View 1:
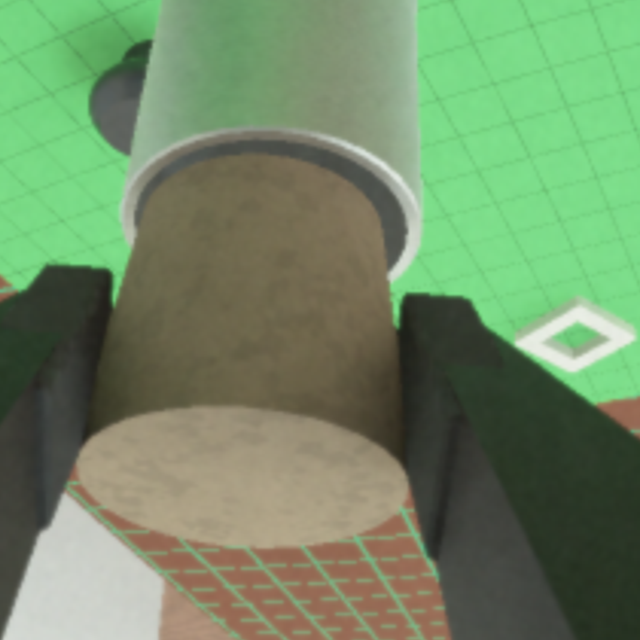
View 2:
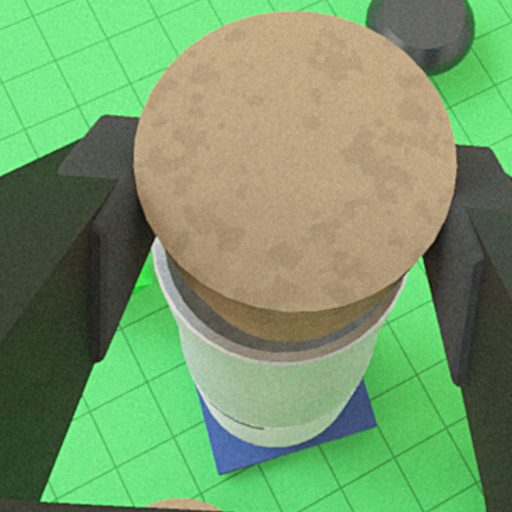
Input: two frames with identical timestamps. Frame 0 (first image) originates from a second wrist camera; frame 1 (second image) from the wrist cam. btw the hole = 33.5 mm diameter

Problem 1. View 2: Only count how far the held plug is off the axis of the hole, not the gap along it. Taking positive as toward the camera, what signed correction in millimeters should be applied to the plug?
-0.9 mm
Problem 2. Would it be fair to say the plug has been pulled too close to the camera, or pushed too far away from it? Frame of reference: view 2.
pulled
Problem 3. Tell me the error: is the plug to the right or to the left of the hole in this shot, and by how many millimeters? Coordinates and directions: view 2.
To the right, 1.0 millimeters
